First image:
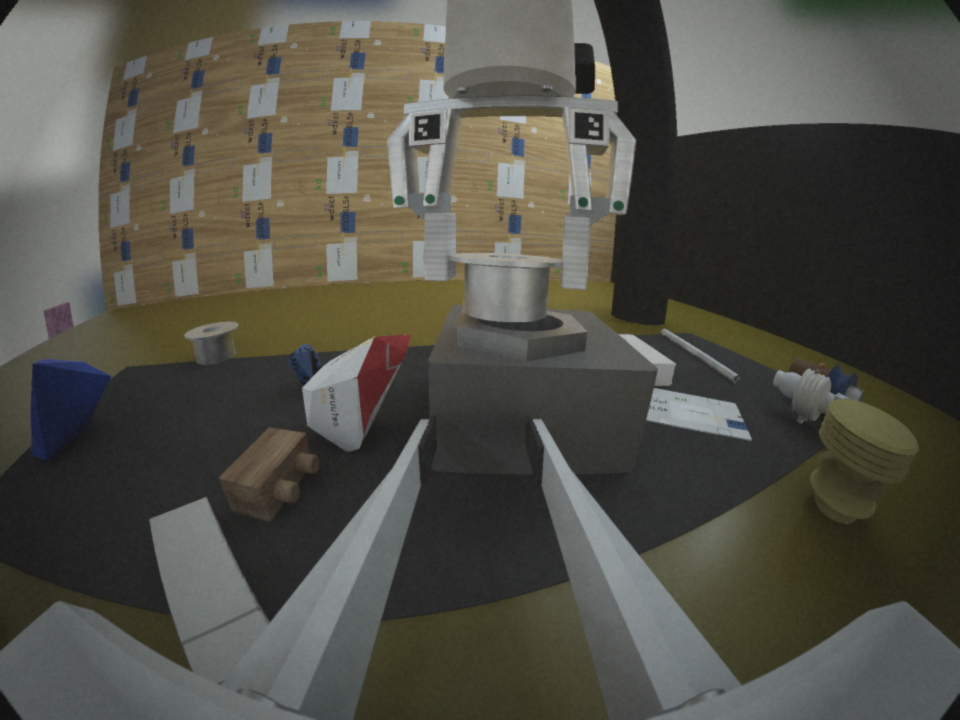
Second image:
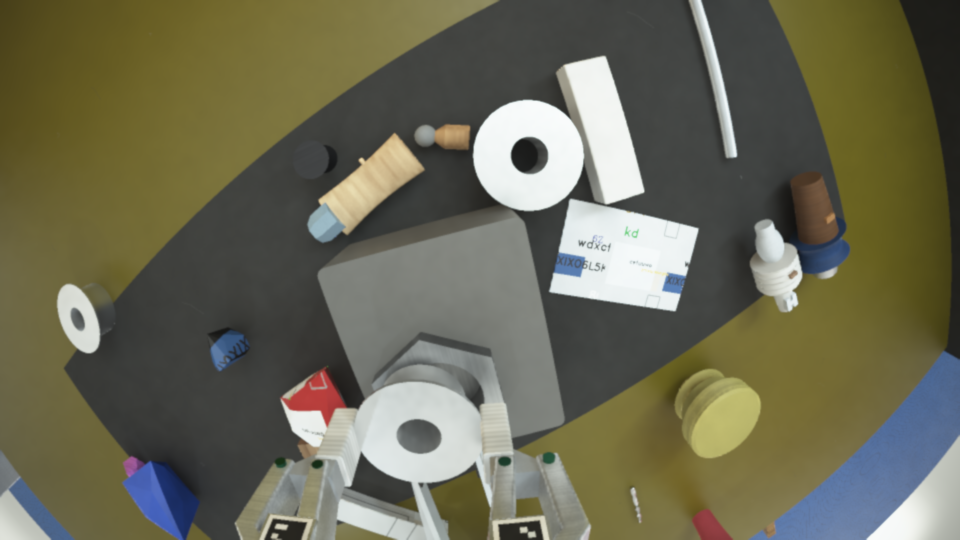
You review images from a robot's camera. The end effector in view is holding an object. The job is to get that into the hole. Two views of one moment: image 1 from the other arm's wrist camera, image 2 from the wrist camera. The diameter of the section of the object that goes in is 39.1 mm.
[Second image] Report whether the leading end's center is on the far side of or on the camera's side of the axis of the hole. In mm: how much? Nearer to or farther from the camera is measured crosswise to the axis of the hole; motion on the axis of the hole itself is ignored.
0.5 mm to the camera's side
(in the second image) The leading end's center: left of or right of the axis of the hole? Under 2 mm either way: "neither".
Left
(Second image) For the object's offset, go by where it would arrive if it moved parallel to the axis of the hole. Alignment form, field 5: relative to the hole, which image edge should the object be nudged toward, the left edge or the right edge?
Right edge
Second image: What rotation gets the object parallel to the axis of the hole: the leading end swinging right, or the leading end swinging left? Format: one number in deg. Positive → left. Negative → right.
-0.1
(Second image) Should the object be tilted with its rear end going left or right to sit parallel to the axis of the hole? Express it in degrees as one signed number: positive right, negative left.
-0.1
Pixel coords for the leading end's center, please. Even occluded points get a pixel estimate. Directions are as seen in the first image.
(504, 311)
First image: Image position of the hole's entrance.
(520, 319)
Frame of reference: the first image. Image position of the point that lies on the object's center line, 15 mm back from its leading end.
(506, 280)
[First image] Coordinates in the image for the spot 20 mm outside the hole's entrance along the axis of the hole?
(522, 276)
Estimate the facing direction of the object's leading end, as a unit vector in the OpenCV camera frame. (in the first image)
[-0.04, 0.94, 0.34]
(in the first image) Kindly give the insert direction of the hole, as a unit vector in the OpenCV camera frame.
[-0.04, 0.94, 0.34]
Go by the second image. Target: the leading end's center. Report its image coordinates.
(423, 401)
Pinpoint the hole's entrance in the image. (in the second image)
(440, 401)
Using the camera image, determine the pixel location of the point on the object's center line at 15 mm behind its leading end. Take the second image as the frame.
(420, 421)
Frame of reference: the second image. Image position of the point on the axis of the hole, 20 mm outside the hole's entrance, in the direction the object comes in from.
(438, 427)
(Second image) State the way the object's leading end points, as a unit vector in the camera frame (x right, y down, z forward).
[-0.06, -0.27, 0.96]
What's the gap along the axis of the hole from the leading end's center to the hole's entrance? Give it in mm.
2.5 mm
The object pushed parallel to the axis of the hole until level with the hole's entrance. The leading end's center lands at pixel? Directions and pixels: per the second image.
(423, 398)
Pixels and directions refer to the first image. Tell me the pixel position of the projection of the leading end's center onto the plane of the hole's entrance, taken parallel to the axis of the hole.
(504, 317)
